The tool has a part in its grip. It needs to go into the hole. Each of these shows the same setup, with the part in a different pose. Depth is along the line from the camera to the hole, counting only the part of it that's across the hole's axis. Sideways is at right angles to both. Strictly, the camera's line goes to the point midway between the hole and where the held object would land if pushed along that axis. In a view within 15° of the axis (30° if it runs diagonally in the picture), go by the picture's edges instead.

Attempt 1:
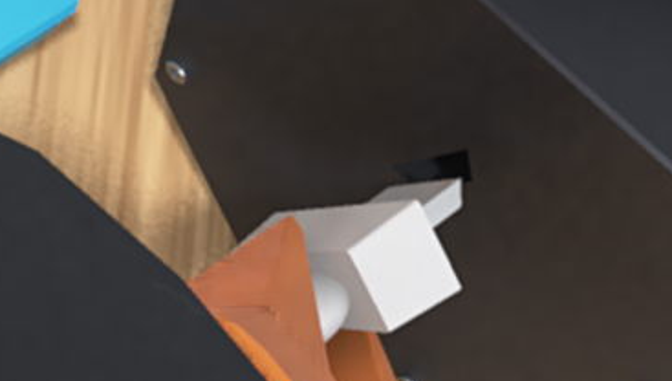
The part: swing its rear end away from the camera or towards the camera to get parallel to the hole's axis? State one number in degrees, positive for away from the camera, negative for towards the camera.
1.7
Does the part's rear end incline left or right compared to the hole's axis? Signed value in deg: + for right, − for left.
-8.8
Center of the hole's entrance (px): (436, 172)
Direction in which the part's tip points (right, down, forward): [0.74, -0.51, 0.44]

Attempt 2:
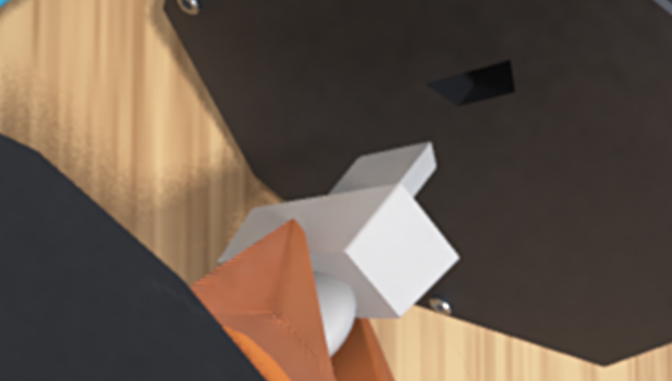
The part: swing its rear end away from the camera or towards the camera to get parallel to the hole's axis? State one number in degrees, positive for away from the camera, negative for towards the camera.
0.9
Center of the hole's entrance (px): (475, 86)
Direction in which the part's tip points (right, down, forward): [0.58, -0.70, 0.42]

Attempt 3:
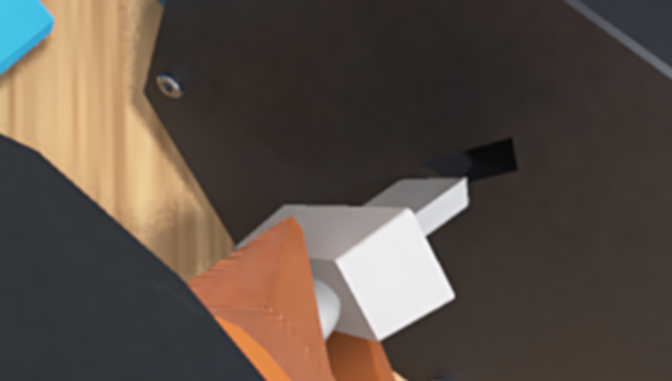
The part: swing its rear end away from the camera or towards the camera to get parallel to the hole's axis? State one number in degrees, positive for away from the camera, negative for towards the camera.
-4.3
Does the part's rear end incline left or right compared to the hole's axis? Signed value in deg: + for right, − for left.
-17.6
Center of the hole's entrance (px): (475, 164)
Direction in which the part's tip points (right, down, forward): [0.78, -0.53, 0.34]

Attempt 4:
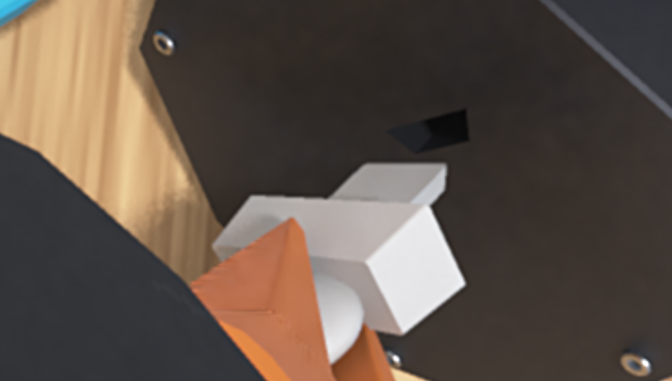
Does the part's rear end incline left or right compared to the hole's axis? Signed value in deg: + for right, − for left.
-2.0
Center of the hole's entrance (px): (432, 134)
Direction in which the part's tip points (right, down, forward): [0.64, -0.61, 0.48]

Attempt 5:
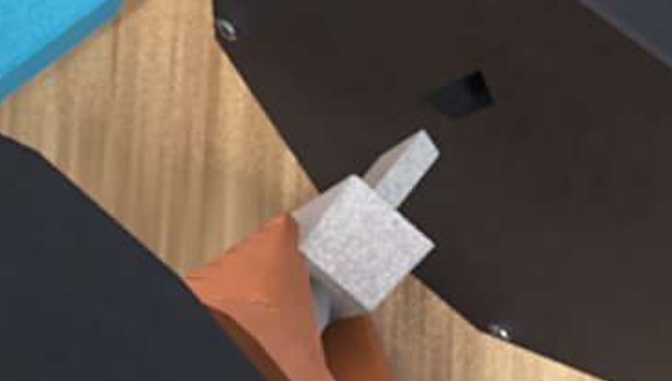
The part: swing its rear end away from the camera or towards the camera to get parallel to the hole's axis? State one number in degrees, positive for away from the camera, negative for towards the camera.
-1.1
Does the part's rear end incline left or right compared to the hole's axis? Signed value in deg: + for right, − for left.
5.1
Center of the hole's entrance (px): (461, 98)
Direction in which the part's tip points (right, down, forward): [0.62, -0.74, 0.26]

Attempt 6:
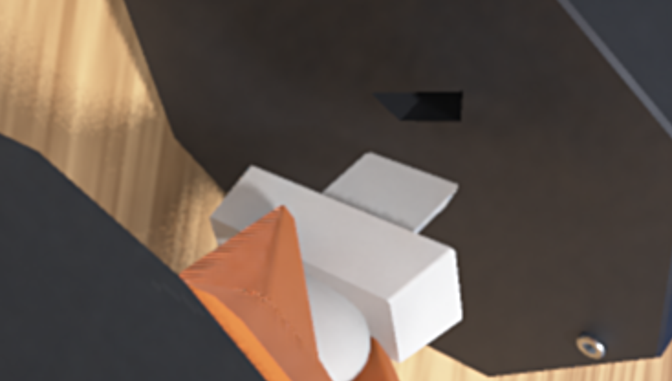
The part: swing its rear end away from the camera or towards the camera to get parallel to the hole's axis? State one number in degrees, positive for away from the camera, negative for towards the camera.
3.2
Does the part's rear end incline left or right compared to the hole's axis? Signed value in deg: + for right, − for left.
-4.2
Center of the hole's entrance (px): (422, 106)
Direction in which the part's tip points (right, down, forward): [0.66, -0.59, 0.47]

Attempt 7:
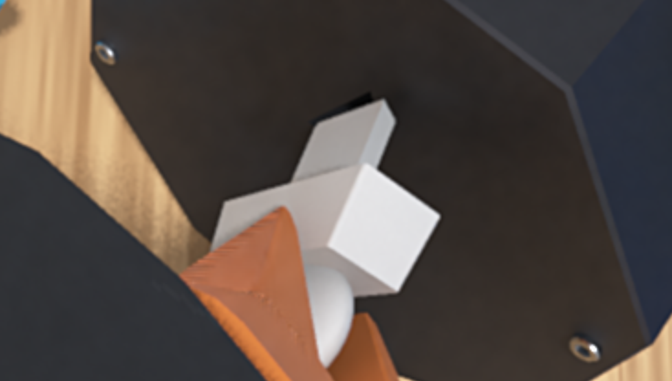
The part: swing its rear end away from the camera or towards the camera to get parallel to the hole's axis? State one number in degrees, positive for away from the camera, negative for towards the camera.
-3.4
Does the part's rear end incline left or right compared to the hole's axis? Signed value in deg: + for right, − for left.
18.9
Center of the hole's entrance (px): (348, 121)
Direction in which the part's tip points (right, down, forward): [0.37, -0.86, 0.34]

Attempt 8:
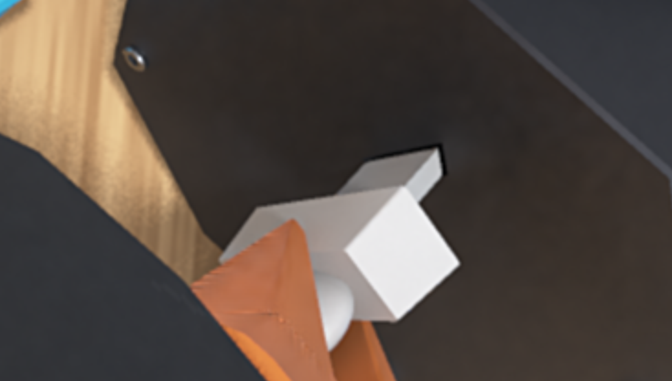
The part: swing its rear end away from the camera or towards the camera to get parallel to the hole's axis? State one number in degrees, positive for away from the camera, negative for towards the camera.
0.0
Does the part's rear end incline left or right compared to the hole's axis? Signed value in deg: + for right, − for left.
0.0
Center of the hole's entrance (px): (409, 165)
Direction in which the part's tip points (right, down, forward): [0.62, -0.66, 0.43]
